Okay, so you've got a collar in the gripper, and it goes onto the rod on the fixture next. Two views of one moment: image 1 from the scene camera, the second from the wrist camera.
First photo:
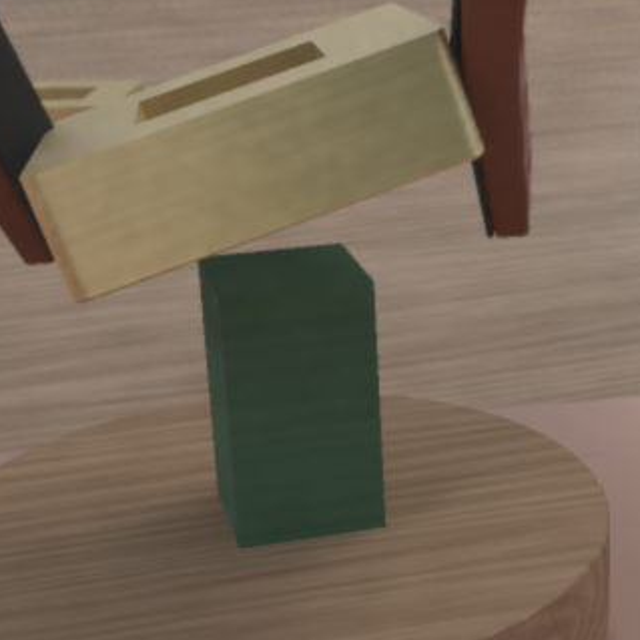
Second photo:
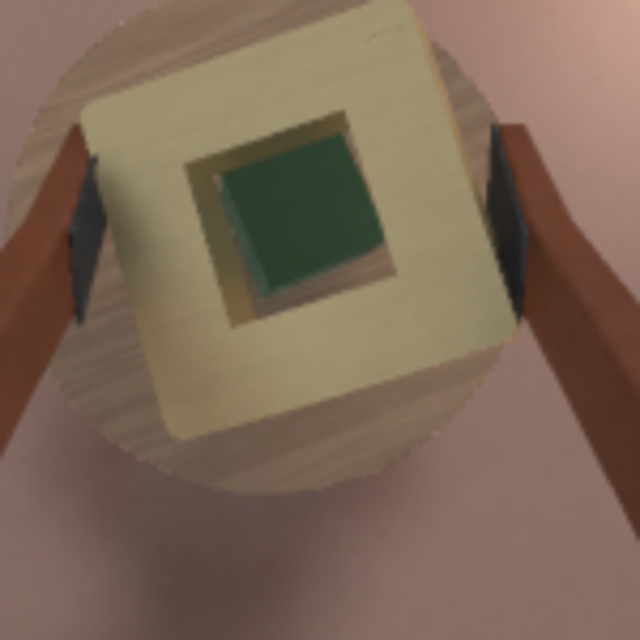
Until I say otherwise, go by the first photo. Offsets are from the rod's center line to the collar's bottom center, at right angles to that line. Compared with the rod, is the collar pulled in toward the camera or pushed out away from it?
Pulled in
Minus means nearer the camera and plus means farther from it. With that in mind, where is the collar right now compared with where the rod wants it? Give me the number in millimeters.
-4.0 mm
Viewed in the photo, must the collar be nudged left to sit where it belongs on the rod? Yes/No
No
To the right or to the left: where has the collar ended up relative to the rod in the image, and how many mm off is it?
To the left, 0.9 mm
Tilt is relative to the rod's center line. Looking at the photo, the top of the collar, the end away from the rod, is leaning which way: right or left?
left
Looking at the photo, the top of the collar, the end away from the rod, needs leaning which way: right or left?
right
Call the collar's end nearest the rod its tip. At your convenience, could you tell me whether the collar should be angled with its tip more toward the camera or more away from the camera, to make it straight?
Away
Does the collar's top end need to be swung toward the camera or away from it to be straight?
The top end needs to be swung toward the camera.
